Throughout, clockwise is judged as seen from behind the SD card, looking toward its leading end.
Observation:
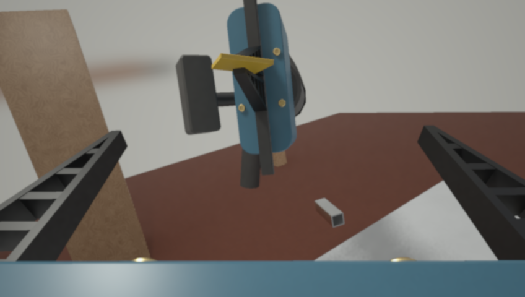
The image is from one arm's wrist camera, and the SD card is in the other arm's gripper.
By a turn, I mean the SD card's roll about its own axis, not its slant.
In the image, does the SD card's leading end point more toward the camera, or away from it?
toward
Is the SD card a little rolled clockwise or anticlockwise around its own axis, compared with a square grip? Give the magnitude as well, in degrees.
anticlockwise, 8.1°
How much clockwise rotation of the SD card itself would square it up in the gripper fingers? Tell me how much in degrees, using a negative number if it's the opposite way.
8.1
